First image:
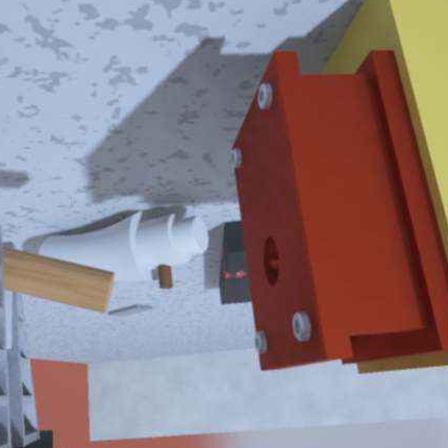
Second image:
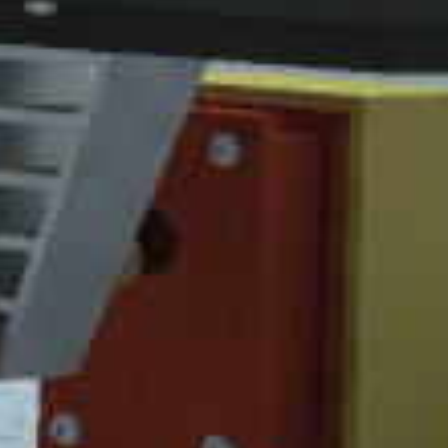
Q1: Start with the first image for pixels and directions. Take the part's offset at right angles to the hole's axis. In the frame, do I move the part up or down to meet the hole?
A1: up

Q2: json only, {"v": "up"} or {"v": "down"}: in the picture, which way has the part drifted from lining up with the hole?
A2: {"v": "down"}

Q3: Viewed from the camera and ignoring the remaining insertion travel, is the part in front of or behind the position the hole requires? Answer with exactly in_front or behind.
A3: behind

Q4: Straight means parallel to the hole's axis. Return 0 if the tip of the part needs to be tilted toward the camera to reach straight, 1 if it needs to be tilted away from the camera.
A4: 1

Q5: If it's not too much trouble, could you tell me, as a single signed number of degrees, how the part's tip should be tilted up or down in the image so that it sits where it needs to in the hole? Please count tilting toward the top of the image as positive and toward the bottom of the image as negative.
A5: +17°

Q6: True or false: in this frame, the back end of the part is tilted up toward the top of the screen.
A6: True

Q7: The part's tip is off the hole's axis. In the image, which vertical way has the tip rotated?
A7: Down
